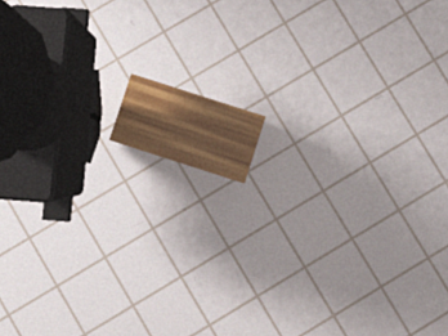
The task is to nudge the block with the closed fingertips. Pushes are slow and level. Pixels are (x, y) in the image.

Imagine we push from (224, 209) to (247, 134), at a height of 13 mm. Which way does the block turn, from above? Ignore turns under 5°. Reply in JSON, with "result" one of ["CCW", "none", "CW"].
{"result": "CCW"}
